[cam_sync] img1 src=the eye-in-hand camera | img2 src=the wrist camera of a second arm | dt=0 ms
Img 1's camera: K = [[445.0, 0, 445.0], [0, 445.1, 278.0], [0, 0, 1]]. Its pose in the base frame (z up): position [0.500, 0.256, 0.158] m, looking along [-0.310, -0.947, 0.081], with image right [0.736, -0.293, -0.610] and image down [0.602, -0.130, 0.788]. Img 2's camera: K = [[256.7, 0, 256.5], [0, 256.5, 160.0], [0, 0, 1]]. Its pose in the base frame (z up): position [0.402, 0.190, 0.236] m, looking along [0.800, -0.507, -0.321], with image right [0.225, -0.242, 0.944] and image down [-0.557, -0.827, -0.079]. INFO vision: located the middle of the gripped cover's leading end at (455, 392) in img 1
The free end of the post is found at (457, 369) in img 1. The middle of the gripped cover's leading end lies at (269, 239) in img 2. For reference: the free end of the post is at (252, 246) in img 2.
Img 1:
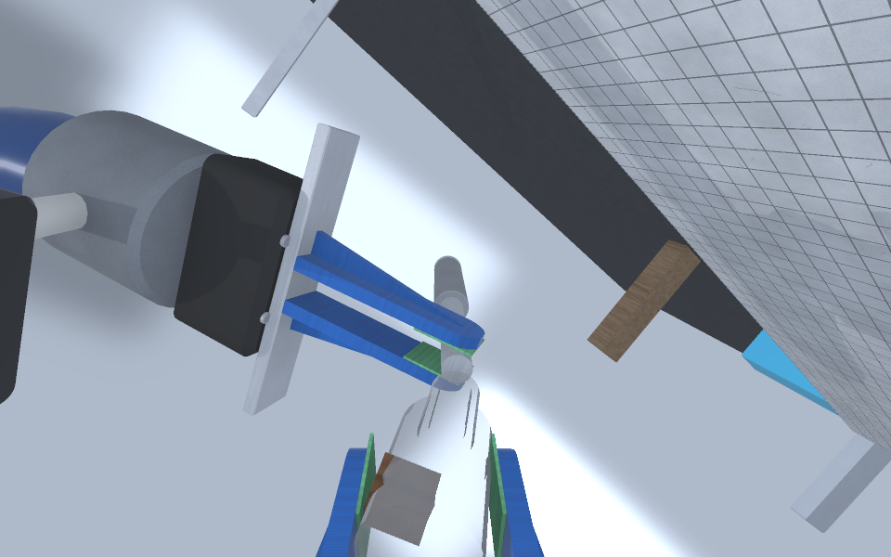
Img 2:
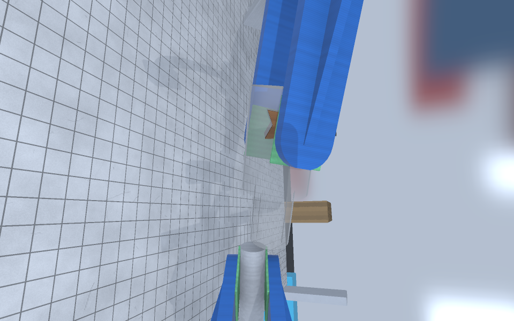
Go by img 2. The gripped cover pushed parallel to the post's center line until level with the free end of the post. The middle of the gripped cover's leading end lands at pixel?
(269, 245)

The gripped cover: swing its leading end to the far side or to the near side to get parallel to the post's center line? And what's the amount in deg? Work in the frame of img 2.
Near side, 8.2°

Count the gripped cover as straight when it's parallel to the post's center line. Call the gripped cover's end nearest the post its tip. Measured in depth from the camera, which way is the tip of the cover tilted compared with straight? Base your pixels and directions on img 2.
Away from the camera

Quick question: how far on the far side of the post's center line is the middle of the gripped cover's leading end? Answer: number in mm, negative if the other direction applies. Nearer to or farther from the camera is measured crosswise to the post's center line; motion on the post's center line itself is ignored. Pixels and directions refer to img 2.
2.1

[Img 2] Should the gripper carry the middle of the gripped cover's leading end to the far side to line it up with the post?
No

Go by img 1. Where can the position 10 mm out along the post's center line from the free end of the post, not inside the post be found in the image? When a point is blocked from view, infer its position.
(458, 383)

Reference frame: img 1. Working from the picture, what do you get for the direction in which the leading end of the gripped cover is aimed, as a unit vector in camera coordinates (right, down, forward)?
[0.14, -0.29, 0.95]

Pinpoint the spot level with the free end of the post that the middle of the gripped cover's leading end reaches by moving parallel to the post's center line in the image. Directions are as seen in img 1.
(454, 388)

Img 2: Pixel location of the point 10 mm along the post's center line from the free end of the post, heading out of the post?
(253, 225)

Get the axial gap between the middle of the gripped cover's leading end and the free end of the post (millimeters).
2.8 mm

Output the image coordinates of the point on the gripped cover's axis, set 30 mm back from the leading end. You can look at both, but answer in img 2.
(276, 177)

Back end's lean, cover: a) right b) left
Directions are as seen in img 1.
b

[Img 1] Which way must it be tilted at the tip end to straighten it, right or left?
left
